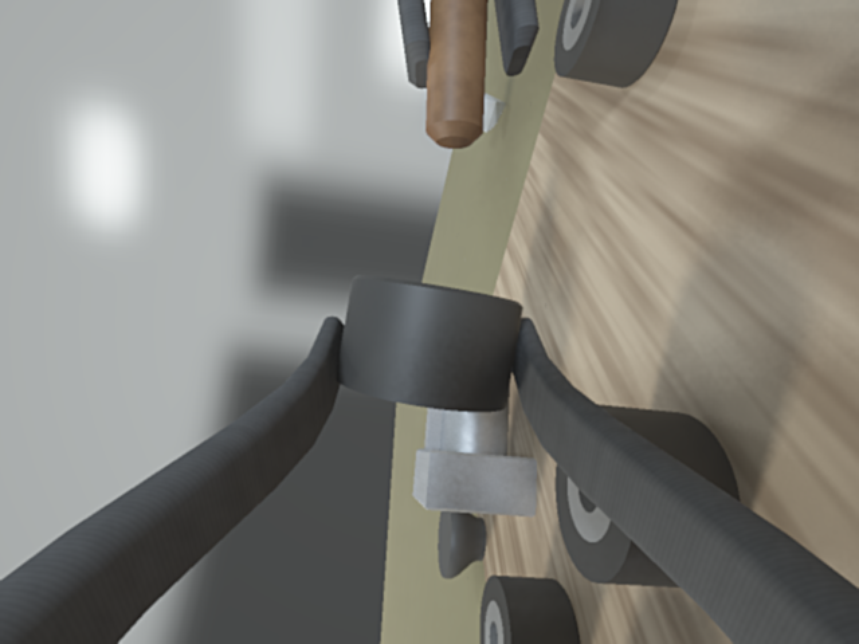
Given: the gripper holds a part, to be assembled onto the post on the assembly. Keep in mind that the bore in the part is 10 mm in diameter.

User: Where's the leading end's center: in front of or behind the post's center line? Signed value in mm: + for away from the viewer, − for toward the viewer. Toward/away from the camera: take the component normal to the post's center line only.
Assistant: 22.6
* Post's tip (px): (454, 142)
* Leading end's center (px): (438, 290)
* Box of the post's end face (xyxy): [436, 136, 472, 149]
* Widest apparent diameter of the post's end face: 36 px
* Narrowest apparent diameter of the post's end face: 13 px
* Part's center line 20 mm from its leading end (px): (422, 382)
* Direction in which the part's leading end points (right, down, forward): [0.16, -0.99, -0.02]
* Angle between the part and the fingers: 65 degrees
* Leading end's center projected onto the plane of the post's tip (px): (441, 180)
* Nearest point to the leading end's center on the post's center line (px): (449, 283)
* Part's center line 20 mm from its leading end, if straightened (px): (434, 383)
